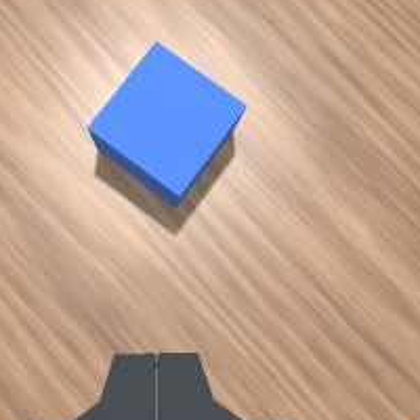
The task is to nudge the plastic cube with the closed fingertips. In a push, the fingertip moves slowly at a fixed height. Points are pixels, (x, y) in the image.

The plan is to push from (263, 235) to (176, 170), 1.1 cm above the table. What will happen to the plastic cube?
It slides, and turns clockwise by about 30° (seen from above).
